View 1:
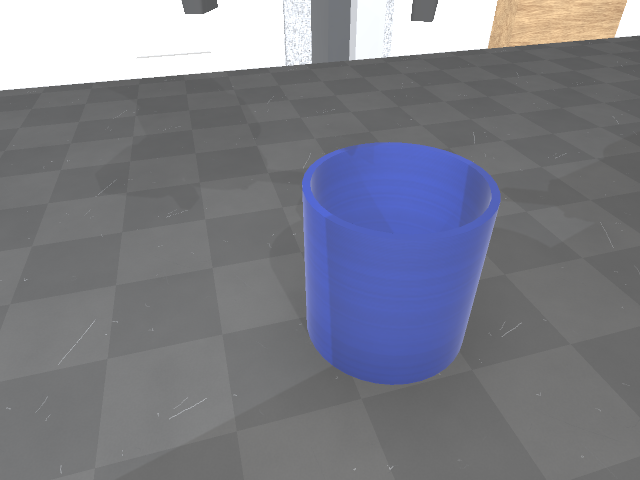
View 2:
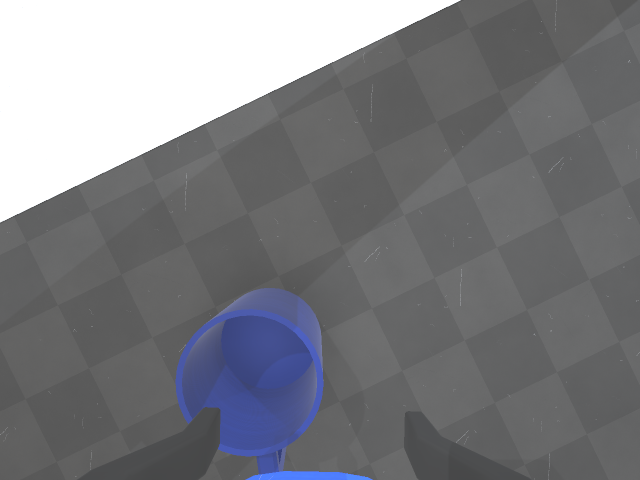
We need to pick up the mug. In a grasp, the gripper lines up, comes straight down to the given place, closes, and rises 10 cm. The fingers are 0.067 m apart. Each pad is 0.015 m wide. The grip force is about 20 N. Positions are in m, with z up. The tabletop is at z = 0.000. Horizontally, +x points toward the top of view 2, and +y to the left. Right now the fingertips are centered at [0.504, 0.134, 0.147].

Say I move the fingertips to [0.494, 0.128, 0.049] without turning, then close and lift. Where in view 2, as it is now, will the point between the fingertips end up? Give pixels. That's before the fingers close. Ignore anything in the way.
[323, 359]

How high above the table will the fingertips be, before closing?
0.049 m

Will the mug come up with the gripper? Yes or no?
Yes

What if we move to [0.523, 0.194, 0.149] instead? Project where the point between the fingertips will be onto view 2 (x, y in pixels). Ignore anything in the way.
[146, 378]

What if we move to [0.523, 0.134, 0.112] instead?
[313, 344]

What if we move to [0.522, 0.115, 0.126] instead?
[357, 359]

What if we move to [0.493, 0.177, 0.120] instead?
[217, 419]
